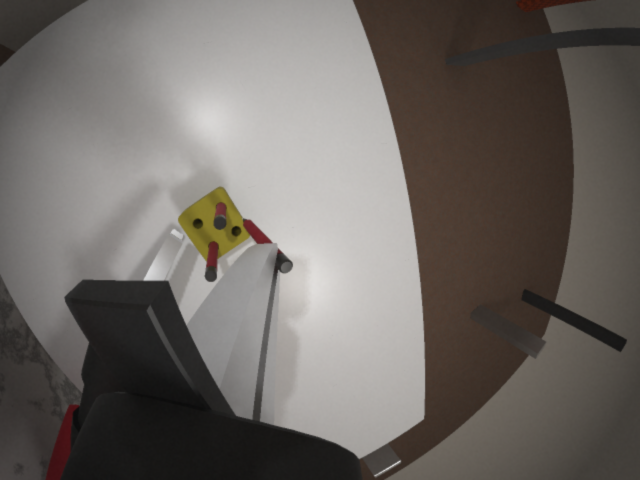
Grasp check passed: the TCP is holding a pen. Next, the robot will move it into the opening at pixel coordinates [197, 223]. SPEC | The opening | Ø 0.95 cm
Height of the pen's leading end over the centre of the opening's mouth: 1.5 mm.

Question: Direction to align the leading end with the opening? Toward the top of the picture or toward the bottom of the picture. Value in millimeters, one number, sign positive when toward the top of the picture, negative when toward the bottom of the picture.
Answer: -1.2
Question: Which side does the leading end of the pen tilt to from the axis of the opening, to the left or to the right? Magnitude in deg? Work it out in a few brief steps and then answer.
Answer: Leading end at (242, 218)
50 mm back along its center line: (258, 235)
If it were straight, that would be at (247, 230)
The difference has a component of 9.9 px to the right
At about 1.36 px/mm, that's 9.9 / 1.36 = 7.3 mm
Its back end leans asin(7.3 / 50) = 8° that way, so its leading end points to the left
Answer: left, 8°
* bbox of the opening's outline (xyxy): [192, 218, 202, 229]
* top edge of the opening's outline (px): (197, 218)
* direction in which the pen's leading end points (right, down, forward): [-0.51, -0.34, 0.79]
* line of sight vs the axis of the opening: 13°
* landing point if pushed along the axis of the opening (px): (242, 217)
